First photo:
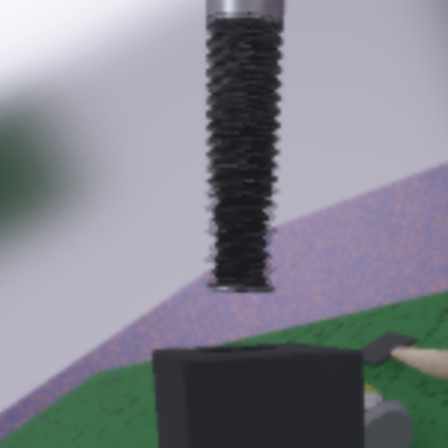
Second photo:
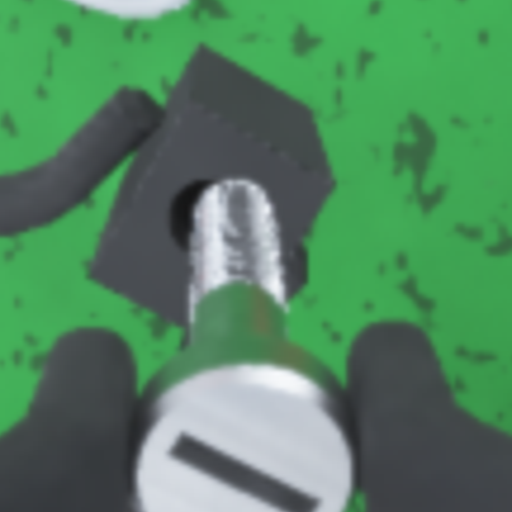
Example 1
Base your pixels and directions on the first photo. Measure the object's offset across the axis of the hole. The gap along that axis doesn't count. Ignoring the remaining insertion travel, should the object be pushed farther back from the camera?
No.
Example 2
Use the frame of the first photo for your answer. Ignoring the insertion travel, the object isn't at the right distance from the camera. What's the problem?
It's too far from the camera.
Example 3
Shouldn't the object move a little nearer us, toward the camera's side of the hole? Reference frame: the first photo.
Yes
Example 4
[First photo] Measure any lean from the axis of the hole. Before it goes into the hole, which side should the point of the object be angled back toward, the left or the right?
It should be angled back toward the right.
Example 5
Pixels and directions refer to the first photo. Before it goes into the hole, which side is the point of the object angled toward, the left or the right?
It's angled toward the left.
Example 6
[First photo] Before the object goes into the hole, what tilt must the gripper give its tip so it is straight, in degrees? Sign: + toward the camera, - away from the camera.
+3°
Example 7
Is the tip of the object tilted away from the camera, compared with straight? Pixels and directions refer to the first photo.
Yes
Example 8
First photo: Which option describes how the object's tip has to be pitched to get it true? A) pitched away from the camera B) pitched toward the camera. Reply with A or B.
B
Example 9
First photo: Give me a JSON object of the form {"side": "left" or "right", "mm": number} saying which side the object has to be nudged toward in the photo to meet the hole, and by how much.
{"side": "left", "mm": 1}
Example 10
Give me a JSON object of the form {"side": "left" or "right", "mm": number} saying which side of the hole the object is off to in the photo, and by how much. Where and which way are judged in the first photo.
{"side": "right", "mm": 1}
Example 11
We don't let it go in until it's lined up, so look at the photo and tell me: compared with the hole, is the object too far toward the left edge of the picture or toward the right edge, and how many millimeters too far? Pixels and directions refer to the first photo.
Toward the right edge, 1 mm
